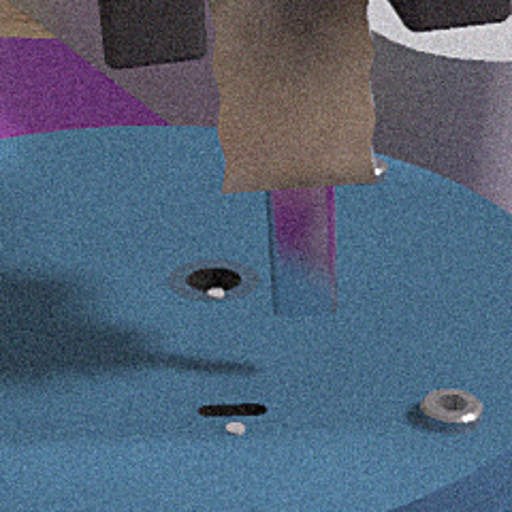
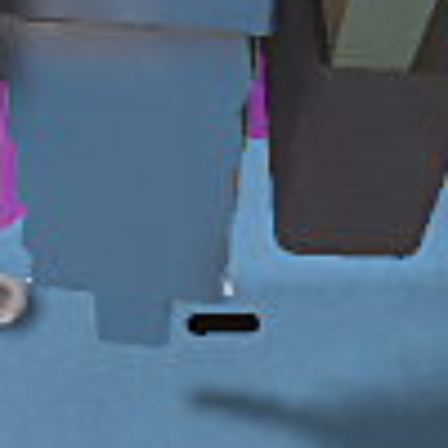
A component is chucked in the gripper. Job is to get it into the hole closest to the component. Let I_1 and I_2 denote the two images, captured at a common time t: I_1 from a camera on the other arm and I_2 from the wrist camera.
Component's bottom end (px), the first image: (306, 311)
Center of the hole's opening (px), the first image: (232, 410)
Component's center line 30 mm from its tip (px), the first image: (292, 39)
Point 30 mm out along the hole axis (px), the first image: (236, 152)
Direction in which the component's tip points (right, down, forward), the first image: [0.13, 0.86, 0.49]
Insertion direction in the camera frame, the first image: [0.06, 0.83, 0.56]
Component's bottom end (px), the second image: (132, 335)
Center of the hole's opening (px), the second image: (222, 323)
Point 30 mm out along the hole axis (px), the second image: (218, 117)
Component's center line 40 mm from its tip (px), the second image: (133, 36)
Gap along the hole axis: 8.3 mm
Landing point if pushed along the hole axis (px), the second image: (139, 381)
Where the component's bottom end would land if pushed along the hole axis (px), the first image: (303, 376)
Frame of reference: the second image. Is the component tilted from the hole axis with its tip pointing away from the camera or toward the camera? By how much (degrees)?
Away, 5°
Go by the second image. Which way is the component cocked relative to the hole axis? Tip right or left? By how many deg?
Left, 4°
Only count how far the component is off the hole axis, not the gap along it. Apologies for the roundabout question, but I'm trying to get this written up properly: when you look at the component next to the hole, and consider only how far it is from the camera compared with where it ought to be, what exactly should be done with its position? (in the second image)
Move it farther from the camera
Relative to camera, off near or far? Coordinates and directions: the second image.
Near
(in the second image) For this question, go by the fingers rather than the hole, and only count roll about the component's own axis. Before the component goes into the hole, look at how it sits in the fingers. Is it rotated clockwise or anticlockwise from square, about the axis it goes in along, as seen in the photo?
It's rotated clockwise from square.
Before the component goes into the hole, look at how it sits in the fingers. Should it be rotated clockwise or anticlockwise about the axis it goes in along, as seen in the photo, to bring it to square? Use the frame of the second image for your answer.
It should be rotated anticlockwise.
